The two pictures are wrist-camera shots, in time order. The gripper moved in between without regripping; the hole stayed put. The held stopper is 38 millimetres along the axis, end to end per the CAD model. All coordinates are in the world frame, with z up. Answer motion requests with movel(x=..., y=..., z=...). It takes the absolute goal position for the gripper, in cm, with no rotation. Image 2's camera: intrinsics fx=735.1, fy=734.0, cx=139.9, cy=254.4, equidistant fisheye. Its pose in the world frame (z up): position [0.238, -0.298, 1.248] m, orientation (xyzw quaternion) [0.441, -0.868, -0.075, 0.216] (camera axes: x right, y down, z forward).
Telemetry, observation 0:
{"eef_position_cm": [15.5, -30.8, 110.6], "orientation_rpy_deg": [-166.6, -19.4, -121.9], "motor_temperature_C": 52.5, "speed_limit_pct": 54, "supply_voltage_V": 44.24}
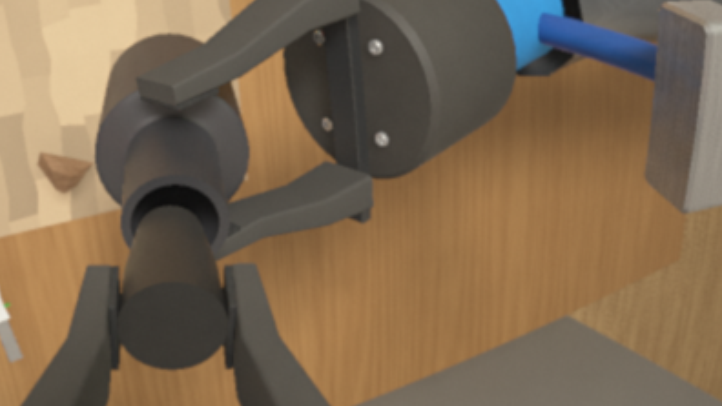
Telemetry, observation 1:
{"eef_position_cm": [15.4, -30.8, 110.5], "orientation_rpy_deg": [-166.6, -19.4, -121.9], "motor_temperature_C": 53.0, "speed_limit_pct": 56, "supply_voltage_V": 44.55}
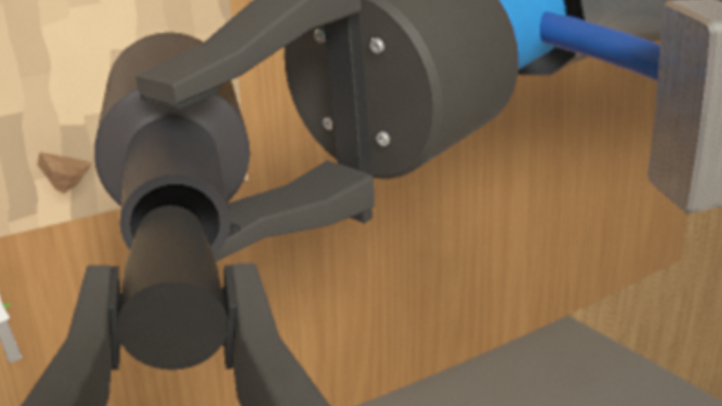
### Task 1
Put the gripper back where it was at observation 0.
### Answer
movel(x=15.5, y=-30.8, z=110.6)
